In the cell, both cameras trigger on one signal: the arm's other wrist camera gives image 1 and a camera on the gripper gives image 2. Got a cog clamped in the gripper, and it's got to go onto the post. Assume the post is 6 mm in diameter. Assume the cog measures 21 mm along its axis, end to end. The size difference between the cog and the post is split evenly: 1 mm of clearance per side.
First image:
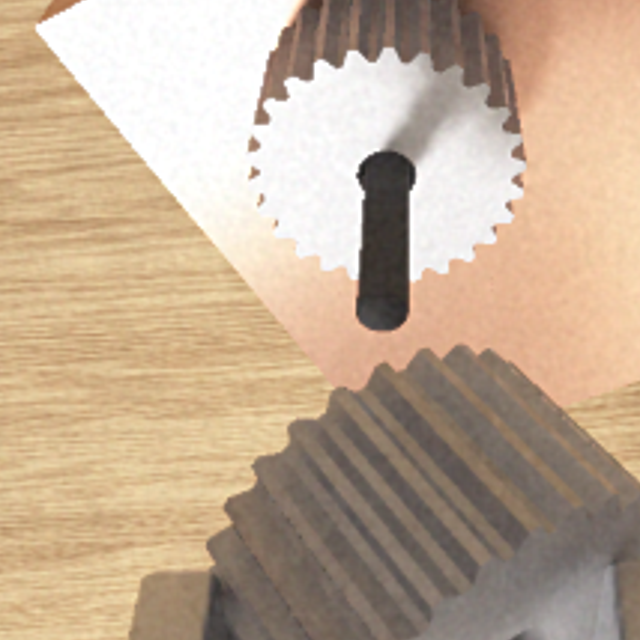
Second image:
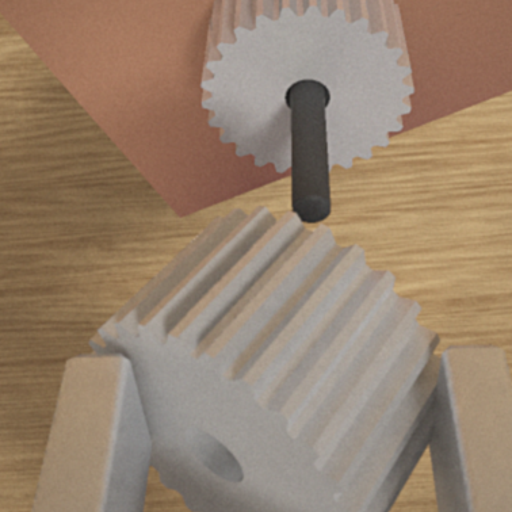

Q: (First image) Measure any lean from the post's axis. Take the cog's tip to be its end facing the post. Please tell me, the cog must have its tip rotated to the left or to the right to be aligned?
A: To the right.
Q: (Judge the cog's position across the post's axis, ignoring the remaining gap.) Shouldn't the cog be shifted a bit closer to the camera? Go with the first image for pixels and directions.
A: Yes
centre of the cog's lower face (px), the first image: (378, 500)
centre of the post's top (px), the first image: (382, 315)
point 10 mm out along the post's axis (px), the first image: (380, 378)
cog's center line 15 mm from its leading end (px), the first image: (471, 612)
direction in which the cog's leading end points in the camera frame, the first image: [-0.59, -0.55, 0.59]
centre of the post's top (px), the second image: (311, 211)
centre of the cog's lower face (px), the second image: (316, 328)
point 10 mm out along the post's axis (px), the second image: (313, 262)
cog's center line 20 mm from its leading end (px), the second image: (217, 451)
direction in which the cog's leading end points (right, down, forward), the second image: [0.55, -0.52, 0.65]
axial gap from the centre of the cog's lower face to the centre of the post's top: 23.5 mm
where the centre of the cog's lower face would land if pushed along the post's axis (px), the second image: (311, 196)
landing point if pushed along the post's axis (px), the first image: (383, 336)
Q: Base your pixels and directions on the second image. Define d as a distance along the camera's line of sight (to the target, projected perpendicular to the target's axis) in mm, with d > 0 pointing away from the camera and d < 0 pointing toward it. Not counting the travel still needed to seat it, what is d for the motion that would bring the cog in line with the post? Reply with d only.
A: 3.2
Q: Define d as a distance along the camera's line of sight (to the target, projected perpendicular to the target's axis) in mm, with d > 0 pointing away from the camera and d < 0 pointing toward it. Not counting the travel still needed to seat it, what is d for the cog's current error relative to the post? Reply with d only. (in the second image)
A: -3.2
